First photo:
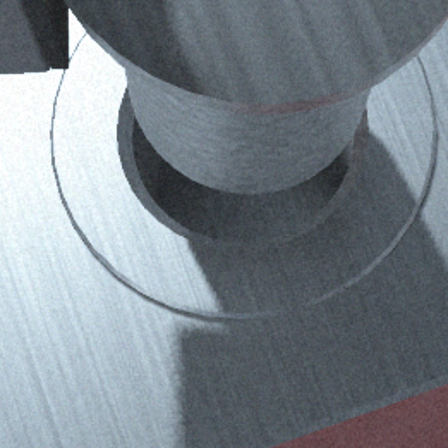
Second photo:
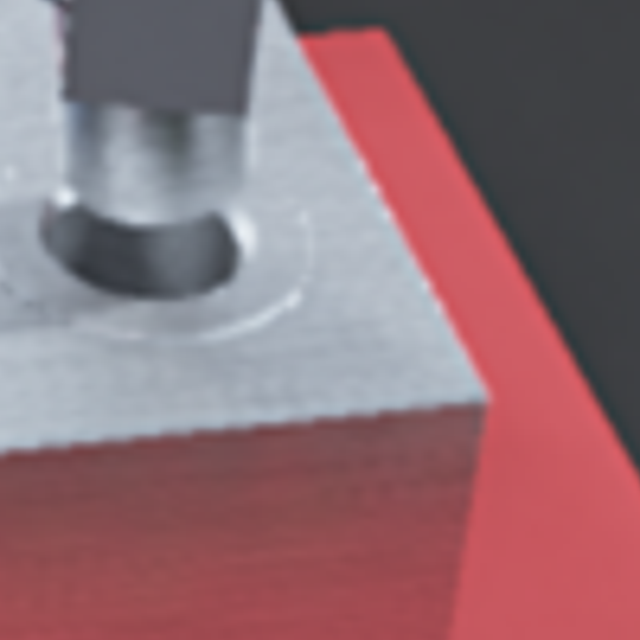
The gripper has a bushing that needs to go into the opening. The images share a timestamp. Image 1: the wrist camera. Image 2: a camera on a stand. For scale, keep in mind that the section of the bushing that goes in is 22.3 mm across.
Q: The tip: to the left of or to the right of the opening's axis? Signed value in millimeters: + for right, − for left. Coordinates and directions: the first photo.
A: +1.1
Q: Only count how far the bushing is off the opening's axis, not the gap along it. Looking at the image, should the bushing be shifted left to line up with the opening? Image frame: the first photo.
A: Yes
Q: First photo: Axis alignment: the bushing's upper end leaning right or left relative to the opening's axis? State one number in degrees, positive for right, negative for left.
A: +3
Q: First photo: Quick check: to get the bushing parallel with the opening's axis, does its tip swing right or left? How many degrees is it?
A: 3° right
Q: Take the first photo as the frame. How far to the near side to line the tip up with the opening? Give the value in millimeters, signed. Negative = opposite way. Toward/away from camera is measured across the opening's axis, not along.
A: -0.1
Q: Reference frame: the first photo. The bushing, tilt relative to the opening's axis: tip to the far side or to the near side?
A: far side
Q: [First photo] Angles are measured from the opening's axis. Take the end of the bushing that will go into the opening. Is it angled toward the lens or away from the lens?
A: Away from the lens
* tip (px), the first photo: (248, 73)
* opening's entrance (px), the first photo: (242, 129)
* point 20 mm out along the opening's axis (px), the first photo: (231, 21)
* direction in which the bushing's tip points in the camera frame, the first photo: [-0.03, 0.03, 1.00]
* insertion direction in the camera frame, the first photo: [0.03, 0.15, 0.99]
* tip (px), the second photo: (155, 162)
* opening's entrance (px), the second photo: (146, 234)
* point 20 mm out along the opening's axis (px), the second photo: (163, 95)
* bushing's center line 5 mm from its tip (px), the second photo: (153, 128)
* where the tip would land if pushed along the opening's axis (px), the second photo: (145, 240)
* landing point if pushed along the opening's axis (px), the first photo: (253, 129)
